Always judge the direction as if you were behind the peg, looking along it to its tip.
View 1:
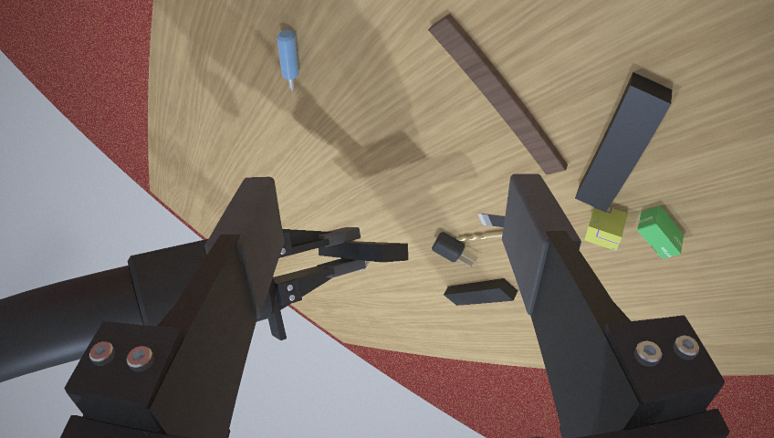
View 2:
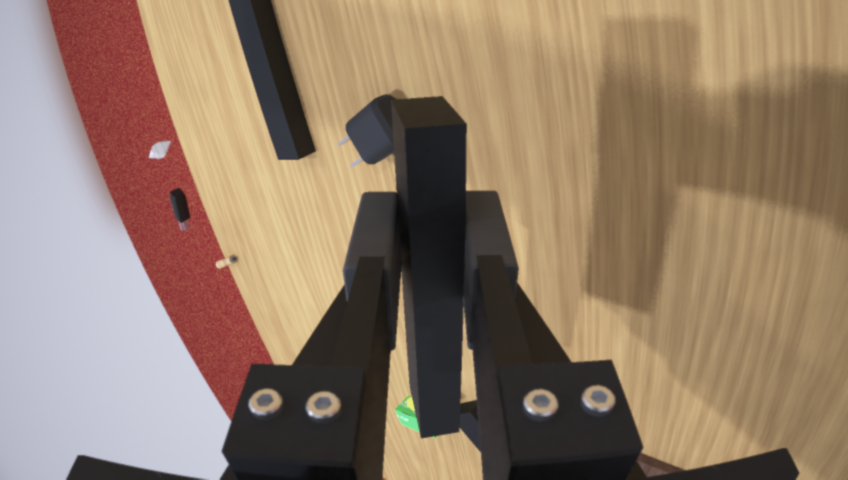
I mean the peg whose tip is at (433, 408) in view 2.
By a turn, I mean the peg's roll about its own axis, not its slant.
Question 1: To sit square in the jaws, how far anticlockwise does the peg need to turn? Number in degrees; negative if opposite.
-11
